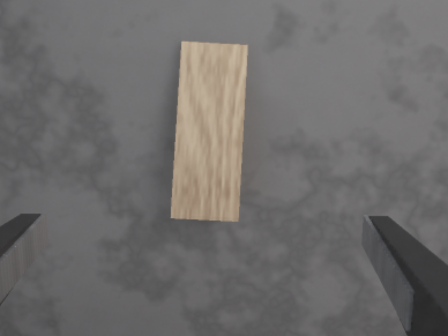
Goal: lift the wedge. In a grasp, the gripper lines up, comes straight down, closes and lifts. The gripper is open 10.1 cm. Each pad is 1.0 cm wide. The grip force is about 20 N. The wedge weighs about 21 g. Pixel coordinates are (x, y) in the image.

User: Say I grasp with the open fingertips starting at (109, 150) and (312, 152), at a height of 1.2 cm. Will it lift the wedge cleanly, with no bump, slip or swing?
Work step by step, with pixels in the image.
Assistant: Way in: clear.
The fingers overlap it by 0.4 cm from their tips.
Width at the pads: 3.3 cm
Once gripped, the pads press on it head-on.
Weight: about 21 g
Center of mass: (209, 148), 0.0 cm horizontally from the middle of where it's gripped
The pads can hold that.
Answer: Yes.
